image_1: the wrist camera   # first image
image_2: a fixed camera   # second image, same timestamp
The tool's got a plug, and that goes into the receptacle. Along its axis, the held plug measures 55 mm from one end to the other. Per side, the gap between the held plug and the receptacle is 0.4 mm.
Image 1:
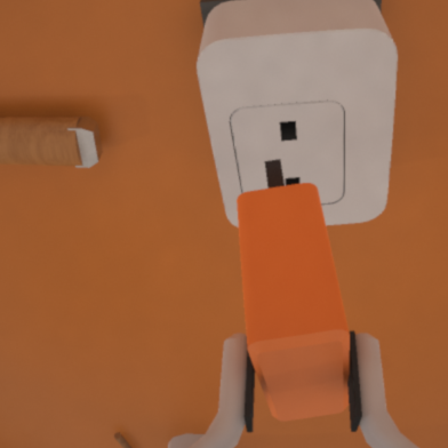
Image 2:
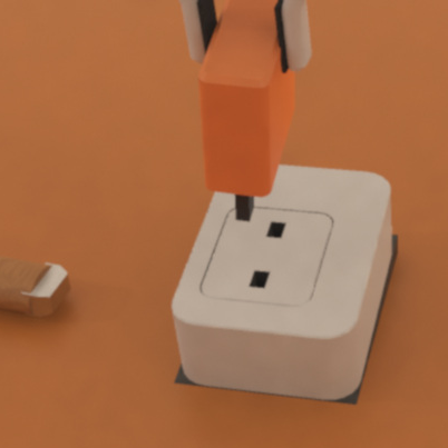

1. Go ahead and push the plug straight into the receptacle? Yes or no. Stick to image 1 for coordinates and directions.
No. Tilt the plug's back end 4.4 degrees left, pivoting on its tip. Shift the plug 4.1 mm right and 4.6 mm to the far side. Then push it straight in.
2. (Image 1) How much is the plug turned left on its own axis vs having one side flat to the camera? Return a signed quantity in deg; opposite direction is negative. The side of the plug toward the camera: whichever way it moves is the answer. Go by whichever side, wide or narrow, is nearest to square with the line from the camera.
+0.7
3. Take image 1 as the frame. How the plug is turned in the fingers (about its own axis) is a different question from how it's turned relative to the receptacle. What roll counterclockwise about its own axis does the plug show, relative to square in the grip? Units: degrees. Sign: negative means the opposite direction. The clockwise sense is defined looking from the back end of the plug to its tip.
+6.3
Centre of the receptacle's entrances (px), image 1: (290, 159)
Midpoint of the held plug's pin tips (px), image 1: (278, 197)
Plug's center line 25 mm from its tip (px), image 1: (289, 272)
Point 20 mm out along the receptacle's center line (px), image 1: (293, 206)
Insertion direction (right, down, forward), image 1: [-0.03, -0.65, 0.76]
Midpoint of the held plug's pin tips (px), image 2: (252, 188)
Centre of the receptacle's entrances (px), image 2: (267, 254)
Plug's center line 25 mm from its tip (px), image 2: (250, 121)
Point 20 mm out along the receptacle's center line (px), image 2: (262, 202)
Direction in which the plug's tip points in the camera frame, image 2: [0.02, 0.67, 0.75]
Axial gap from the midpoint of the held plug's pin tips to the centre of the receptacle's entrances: 20.8 mm
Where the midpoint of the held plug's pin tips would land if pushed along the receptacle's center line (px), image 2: (258, 242)
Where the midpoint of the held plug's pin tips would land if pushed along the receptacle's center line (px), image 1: (276, 148)
